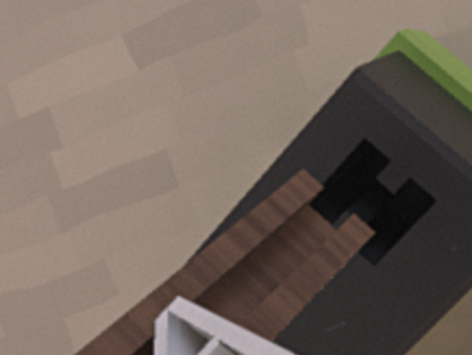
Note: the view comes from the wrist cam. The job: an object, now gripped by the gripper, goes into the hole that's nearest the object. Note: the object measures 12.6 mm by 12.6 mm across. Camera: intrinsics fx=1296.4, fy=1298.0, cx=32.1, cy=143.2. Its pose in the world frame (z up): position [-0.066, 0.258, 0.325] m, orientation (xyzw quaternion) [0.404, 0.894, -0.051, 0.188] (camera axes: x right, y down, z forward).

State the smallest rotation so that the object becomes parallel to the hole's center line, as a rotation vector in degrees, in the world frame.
[0, -12, 0]
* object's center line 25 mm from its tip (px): (238, 298)
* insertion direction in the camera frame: [0.44, -0.14, 0.89]

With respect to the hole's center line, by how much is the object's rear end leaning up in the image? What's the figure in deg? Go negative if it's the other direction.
-9

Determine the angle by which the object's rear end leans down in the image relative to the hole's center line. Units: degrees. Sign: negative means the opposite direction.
9

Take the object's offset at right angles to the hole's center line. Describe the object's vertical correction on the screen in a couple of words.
Move it down

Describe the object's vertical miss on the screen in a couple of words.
Too far up

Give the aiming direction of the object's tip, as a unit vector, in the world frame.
[-0.31, -0.01, -0.95]

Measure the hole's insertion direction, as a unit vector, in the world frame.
[-0.10, 0.00, -0.99]
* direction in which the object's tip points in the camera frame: [0.54, -0.29, 0.79]
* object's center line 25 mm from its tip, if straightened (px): (262, 269)
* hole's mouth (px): (369, 202)
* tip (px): (313, 229)

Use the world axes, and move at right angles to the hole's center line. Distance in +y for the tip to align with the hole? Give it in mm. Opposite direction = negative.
2.3

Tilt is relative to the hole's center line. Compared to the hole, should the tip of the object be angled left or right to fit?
Left.

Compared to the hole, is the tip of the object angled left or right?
Right.

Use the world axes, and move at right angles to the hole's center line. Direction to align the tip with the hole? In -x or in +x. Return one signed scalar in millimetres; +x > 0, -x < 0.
-1.0
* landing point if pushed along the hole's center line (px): (353, 197)
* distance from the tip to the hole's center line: 2.6 mm
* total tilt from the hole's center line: 12°
